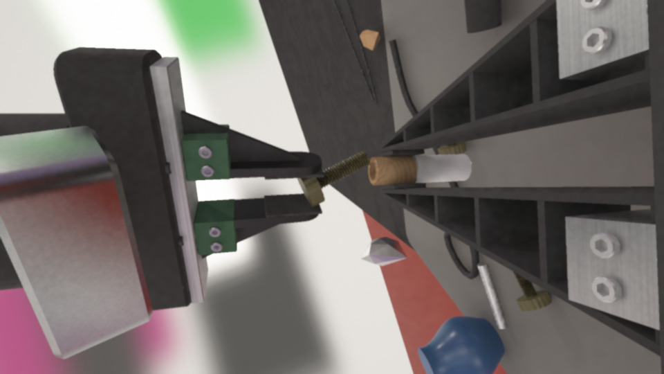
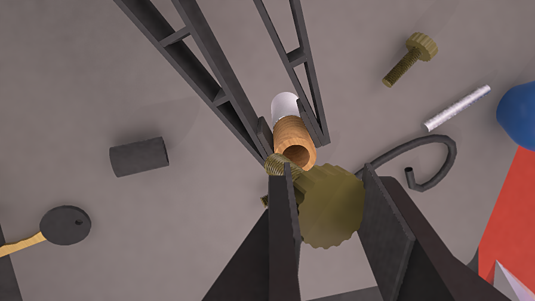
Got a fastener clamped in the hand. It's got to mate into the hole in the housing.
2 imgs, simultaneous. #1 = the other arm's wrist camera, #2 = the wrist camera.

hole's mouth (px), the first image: [372, 171]
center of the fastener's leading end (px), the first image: [366, 157]
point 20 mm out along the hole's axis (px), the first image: [333, 172]
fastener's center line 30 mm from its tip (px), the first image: [311, 185]
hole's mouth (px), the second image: [295, 157]
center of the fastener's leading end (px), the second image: [274, 164]
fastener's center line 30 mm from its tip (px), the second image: [324, 204]
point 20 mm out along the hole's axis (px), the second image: [302, 192]
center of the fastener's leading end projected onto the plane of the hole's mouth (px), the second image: [274, 158]
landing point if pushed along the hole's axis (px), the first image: [373, 157]

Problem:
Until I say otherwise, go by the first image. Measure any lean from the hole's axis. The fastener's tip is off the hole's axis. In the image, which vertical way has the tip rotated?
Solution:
Up

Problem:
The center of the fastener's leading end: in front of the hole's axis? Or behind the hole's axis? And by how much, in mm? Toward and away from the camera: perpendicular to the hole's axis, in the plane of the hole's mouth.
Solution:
in front, 2.4 mm

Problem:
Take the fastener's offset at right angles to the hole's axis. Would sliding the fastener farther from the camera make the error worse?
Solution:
No

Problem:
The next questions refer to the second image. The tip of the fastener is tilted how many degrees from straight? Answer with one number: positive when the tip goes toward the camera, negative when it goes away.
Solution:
-7°

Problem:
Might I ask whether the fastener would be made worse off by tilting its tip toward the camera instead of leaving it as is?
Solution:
No
